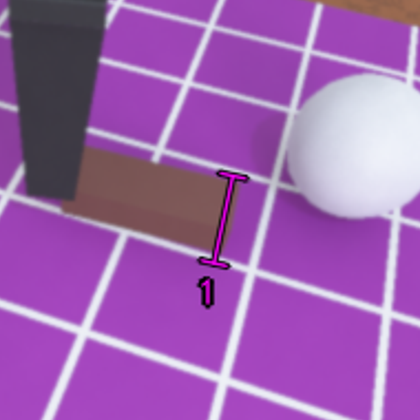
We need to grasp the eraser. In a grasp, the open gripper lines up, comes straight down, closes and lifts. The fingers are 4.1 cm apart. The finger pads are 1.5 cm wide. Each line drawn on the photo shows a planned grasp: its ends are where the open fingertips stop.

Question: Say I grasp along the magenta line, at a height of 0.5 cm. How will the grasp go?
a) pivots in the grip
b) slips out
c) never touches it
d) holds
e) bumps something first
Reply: d
